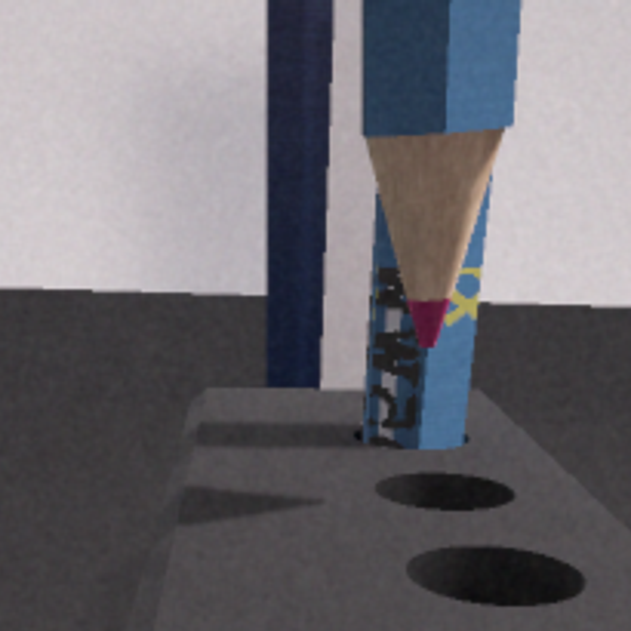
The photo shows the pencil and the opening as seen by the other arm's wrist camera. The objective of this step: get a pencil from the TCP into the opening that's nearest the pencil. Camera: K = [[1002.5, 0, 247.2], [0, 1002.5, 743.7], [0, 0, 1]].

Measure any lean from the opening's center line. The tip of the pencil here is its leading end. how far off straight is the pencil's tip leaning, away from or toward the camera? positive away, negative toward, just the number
+4°

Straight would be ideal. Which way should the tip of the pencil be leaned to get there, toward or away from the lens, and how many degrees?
Toward the lens, 4°

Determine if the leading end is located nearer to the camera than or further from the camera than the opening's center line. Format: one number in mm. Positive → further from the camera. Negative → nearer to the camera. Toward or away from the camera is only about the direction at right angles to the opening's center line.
-3.1

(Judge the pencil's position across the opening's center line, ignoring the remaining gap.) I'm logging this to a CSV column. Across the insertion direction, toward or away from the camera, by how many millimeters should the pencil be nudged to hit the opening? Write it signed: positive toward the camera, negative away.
-3.1

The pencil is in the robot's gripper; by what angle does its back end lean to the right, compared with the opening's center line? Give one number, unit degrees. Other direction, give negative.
-3

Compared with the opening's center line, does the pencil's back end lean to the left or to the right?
left
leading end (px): (427, 346)
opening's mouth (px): (444, 490)
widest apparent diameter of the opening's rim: 141 px
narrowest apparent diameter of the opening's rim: 37 px
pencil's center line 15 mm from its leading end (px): (437, 46)
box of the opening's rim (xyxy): [374, 472, 515, 510]
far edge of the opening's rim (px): (445, 473)
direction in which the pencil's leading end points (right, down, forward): [0.06, 0.84, 0.54]
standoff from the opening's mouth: 9.5 mm
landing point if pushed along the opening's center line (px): (413, 501)
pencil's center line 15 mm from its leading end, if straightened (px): (454, 46)
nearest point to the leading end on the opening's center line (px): (459, 340)
